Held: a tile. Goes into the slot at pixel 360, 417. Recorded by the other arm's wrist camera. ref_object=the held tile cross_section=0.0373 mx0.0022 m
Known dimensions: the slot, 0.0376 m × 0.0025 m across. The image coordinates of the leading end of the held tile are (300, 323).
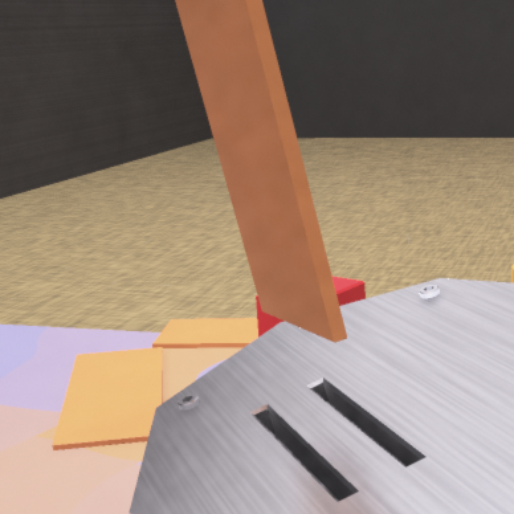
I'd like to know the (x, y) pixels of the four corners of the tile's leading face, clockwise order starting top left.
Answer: (262, 312), (273, 308), (347, 338), (334, 343)
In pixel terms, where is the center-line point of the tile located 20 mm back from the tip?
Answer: (267, 203)
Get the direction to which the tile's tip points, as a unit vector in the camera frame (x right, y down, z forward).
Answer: [0.25, 0.92, 0.30]
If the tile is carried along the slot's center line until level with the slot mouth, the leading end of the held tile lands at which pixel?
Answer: (330, 418)
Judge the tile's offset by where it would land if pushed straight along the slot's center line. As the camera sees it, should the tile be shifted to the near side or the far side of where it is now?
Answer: the near side
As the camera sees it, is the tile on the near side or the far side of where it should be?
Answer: the far side
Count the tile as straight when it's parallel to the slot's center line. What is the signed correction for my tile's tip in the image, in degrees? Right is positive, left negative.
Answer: 3°
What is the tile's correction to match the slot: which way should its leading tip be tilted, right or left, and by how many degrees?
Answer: Right, 3 degrees
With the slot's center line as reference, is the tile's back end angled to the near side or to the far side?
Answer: Far side
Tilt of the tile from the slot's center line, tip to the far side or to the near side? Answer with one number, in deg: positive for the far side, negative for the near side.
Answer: -10
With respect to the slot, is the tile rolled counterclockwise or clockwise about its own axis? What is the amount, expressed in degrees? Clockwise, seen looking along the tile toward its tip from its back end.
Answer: Clockwise, 2 deg
